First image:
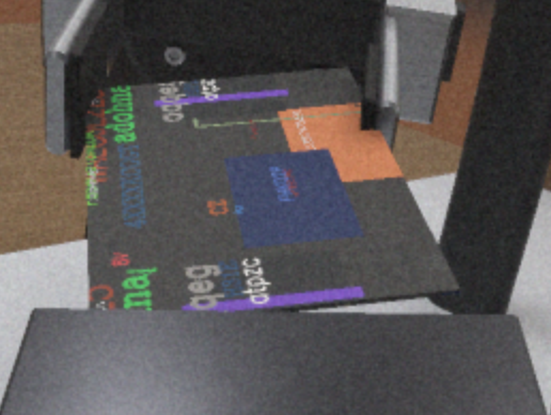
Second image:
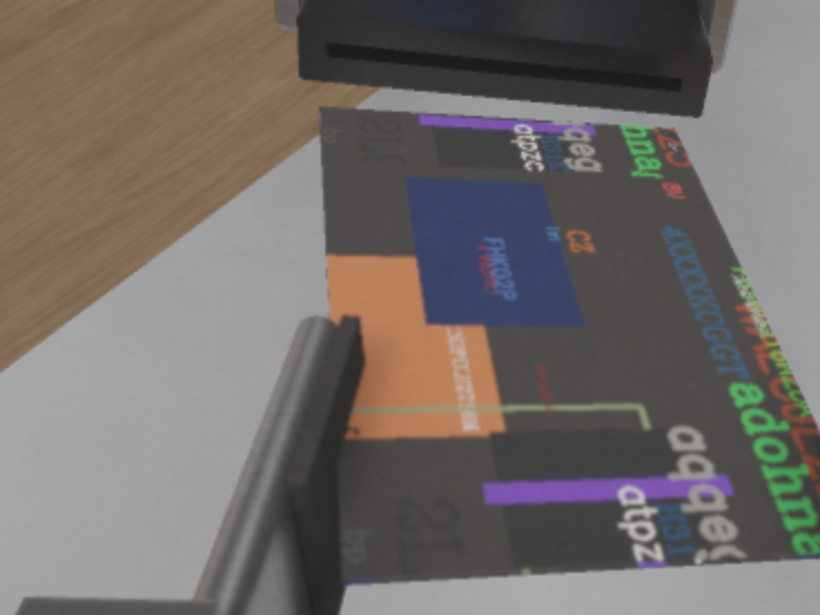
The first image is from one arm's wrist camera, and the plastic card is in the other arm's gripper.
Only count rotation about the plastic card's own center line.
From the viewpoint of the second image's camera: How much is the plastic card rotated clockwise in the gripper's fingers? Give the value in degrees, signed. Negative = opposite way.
9

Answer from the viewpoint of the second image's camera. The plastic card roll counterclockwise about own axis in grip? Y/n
No
